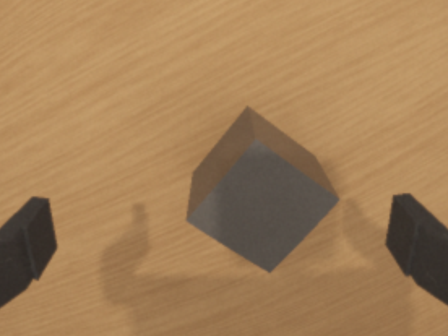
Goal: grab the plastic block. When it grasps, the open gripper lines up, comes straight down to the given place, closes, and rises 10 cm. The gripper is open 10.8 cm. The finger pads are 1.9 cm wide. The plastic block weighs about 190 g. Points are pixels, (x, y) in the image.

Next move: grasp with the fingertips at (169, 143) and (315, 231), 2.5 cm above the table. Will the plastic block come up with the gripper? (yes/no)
yes
